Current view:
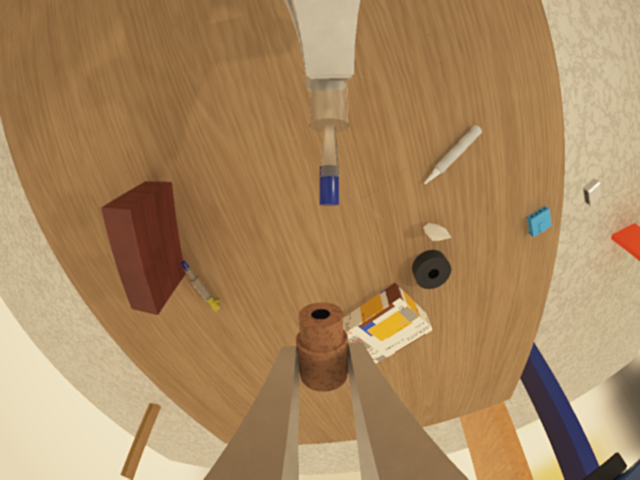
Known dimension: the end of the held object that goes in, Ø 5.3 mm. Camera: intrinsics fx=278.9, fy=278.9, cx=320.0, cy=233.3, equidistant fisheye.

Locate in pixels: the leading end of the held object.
[329, 205]
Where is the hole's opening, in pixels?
[320, 314]
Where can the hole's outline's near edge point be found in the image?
[320, 319]
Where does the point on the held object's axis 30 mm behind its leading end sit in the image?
[328, 101]
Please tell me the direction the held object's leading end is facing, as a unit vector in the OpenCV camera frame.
[0.00, 1.00, 0.01]
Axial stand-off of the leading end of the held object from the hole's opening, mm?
29 mm
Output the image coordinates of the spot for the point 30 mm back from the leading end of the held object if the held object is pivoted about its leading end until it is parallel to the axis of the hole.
[324, 91]
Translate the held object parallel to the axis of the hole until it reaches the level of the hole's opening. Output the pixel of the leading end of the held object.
[332, 300]
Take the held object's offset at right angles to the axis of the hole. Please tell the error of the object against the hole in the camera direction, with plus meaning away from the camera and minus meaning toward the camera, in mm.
+7 mm
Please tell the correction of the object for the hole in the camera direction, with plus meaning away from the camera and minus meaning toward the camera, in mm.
-7 mm
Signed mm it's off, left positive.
-4 mm
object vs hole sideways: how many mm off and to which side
4 mm, right
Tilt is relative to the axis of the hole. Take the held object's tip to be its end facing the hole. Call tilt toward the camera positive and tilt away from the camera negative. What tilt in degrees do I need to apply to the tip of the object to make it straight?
-18°
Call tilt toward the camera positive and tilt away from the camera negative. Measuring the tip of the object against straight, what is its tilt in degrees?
+18°
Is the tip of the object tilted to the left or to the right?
The tip is tilted to the left.
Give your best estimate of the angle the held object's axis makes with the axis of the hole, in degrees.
18 degrees
